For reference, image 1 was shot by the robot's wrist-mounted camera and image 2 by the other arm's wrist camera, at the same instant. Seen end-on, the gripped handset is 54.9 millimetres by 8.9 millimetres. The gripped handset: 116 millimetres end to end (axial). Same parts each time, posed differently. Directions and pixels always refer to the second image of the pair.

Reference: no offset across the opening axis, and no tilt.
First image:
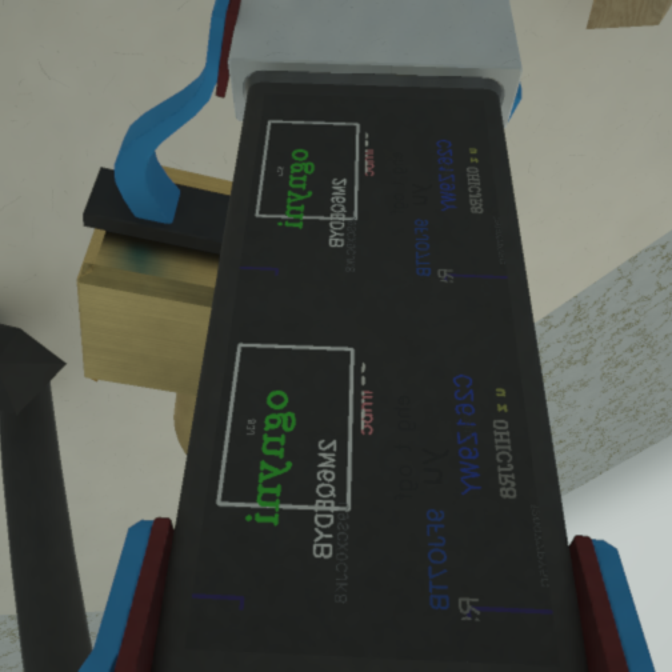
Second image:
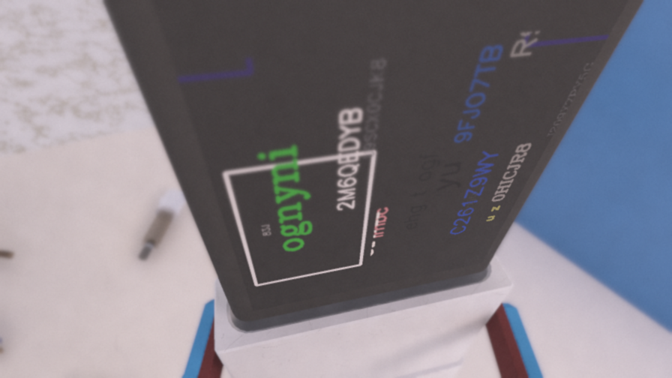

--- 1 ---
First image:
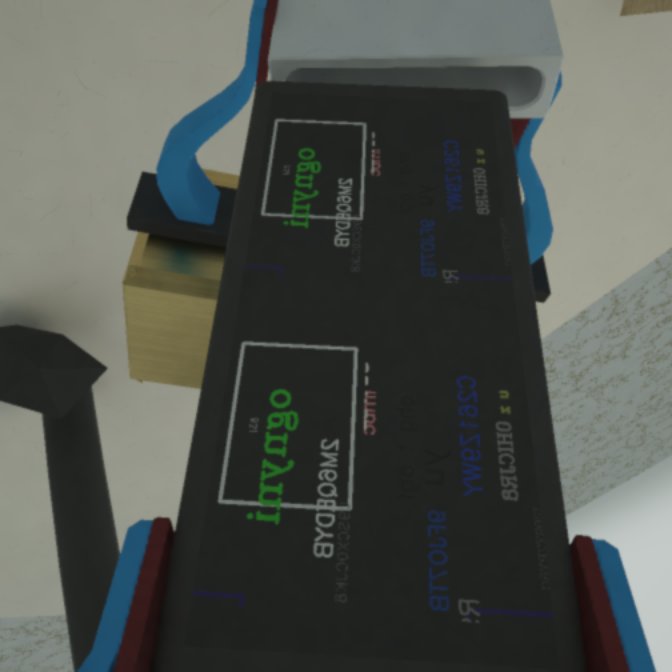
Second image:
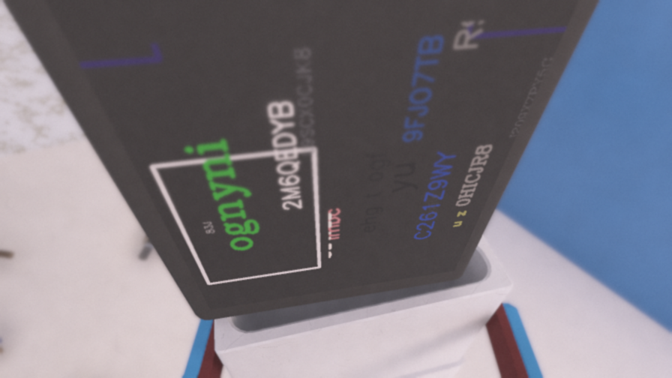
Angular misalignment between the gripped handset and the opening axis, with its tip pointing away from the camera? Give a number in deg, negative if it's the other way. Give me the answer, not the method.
0
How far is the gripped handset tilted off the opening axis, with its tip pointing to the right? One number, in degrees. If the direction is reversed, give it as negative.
0
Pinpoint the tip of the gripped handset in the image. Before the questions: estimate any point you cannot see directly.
(333, 281)
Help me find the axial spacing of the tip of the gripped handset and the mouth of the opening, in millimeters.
3

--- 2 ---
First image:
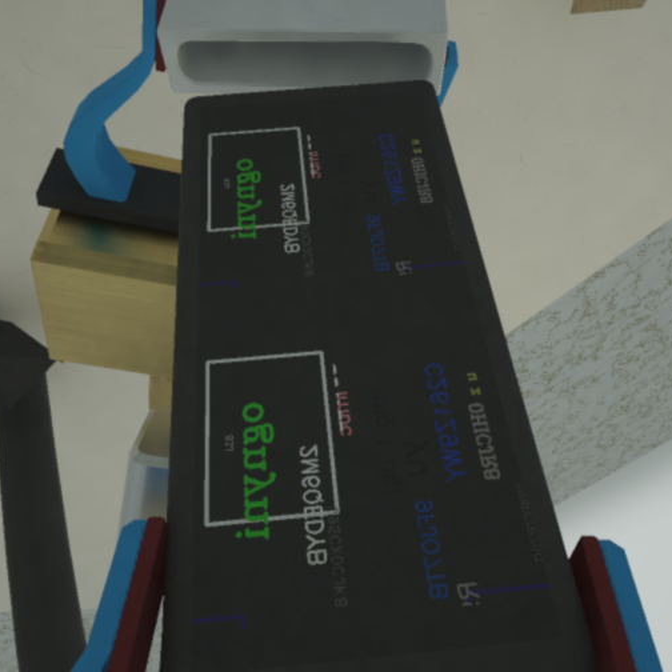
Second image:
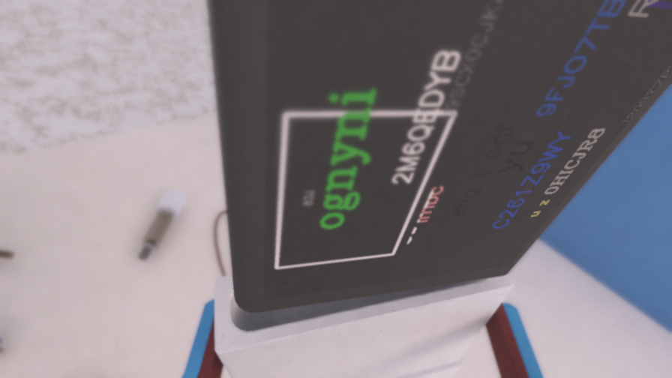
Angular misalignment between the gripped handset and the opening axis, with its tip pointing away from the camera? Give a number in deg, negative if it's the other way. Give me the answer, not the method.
-3
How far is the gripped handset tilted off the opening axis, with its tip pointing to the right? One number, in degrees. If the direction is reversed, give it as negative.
-7
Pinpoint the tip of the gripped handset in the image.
(382, 274)
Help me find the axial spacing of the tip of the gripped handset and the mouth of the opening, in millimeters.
8

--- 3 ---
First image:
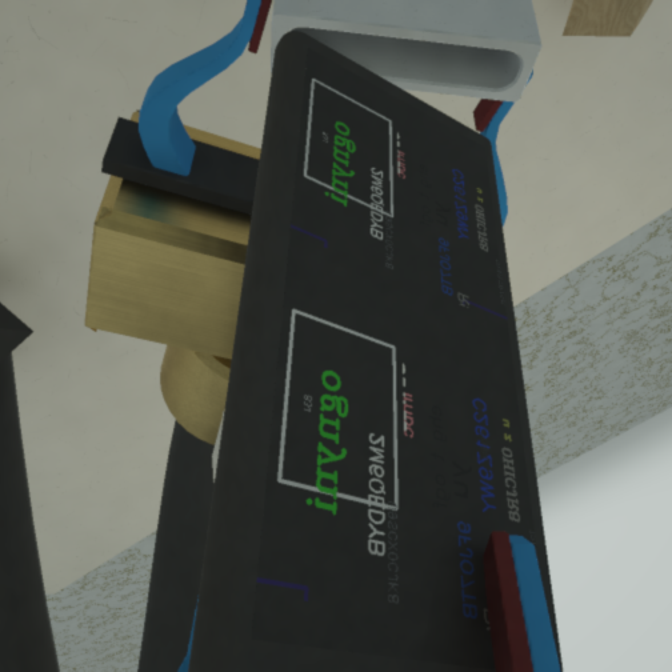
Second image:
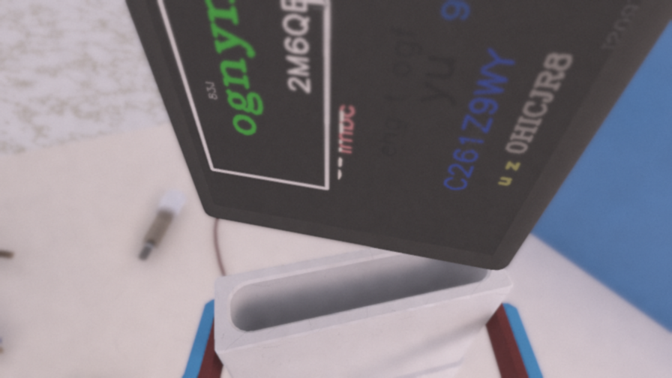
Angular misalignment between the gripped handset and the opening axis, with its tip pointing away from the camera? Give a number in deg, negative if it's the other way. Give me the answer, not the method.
0
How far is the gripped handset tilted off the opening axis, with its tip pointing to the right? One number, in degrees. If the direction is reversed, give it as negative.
0
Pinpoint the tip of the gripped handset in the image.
(350, 226)
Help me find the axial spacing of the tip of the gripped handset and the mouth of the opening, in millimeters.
18
